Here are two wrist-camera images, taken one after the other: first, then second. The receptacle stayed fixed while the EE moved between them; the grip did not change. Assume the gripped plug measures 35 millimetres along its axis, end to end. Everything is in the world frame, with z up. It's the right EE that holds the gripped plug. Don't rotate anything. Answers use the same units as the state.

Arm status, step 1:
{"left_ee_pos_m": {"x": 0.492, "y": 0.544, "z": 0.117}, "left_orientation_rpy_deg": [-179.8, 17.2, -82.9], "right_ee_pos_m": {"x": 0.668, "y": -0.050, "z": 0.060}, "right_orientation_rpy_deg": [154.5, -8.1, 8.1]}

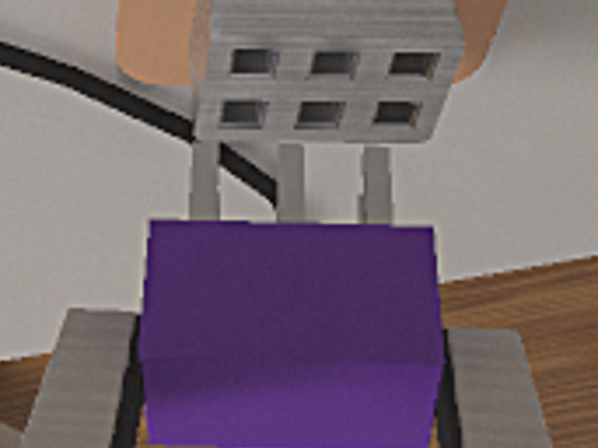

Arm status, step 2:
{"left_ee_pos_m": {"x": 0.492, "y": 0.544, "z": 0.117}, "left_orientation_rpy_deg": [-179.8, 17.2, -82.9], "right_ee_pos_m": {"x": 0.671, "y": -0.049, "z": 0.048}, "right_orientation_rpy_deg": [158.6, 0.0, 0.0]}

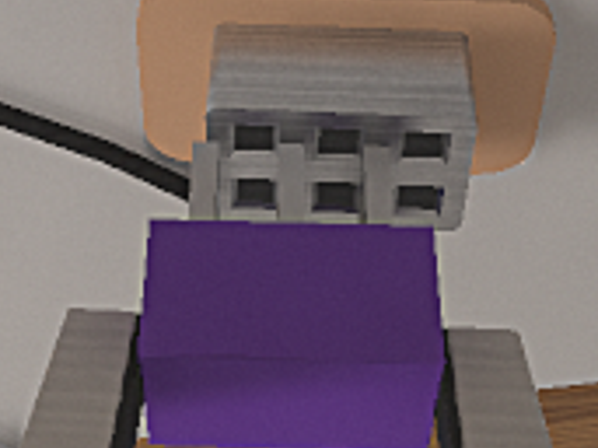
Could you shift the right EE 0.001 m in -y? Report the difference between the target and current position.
{"x": 0.000, "y": -0.001, "z": 0.000}

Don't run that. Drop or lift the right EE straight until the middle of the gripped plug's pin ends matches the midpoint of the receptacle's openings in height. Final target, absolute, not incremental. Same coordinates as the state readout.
{"x": 0.671, "y": -0.049, "z": 0.047}

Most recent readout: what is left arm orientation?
[-179.8, 17.2, -82.9]
